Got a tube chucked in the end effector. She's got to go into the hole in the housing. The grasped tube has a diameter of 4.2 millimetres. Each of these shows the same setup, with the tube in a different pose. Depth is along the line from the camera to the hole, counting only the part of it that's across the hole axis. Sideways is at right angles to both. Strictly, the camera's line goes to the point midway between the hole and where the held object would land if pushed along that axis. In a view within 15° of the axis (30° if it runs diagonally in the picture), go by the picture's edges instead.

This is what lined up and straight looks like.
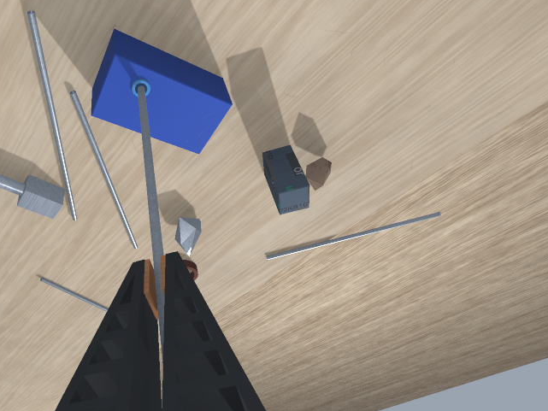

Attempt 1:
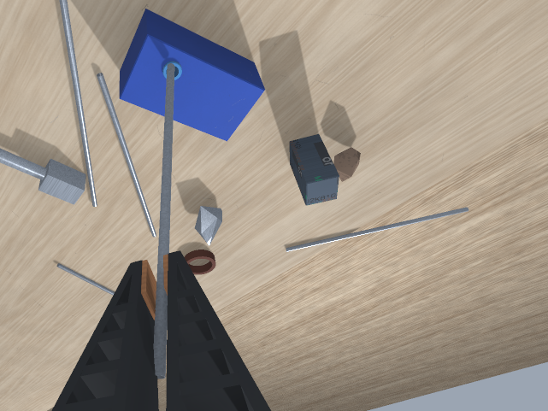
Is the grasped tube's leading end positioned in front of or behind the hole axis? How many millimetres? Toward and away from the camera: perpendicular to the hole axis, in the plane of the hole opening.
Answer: 3.9 mm in front

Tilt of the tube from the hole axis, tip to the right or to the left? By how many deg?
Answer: 6° right

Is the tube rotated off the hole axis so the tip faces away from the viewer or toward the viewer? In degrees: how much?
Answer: 3° toward

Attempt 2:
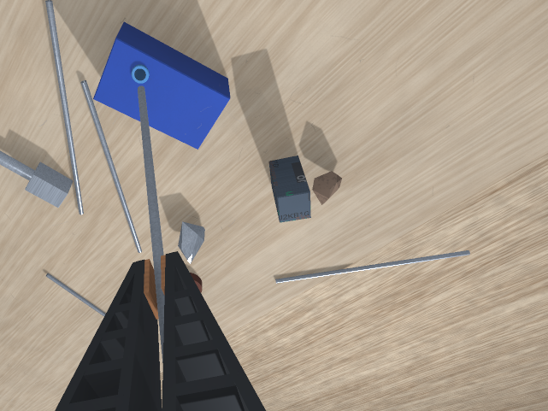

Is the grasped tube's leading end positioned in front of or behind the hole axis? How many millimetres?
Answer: 1.3 mm behind

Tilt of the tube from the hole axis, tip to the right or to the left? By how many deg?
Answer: 11° left

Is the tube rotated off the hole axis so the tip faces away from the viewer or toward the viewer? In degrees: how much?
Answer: 4° toward

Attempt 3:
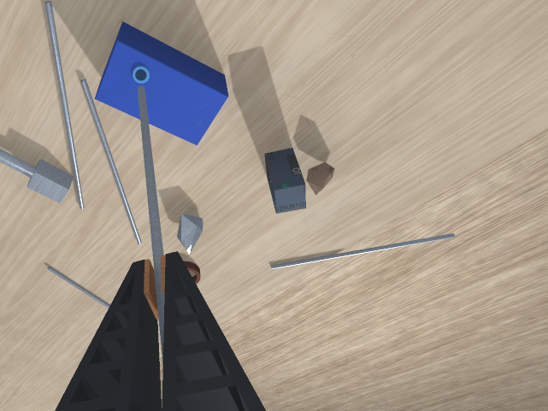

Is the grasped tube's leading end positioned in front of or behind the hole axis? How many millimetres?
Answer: 1.6 mm in front

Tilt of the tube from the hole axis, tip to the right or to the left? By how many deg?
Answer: 8° left

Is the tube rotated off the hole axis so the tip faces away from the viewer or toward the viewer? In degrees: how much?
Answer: 3° toward

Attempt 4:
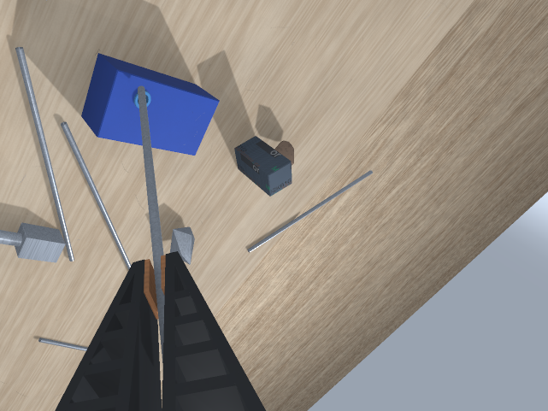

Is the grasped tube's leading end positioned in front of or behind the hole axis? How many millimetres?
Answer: 7.5 mm in front

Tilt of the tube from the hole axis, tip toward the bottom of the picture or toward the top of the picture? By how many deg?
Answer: 20° up

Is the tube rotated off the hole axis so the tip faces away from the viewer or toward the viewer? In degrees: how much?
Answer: 9° away

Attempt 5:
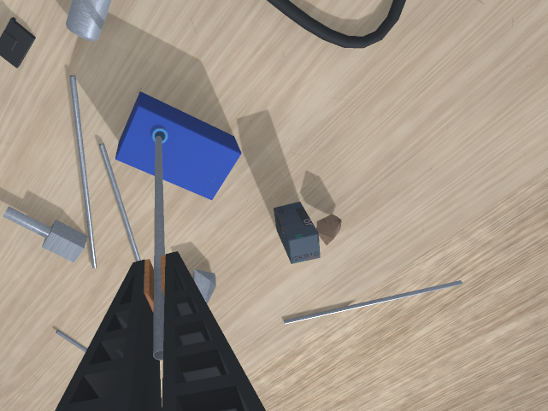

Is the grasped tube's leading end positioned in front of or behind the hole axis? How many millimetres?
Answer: 2.3 mm in front

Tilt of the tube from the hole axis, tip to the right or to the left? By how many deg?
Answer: 0°

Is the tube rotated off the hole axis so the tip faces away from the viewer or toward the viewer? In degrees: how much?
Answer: 0°
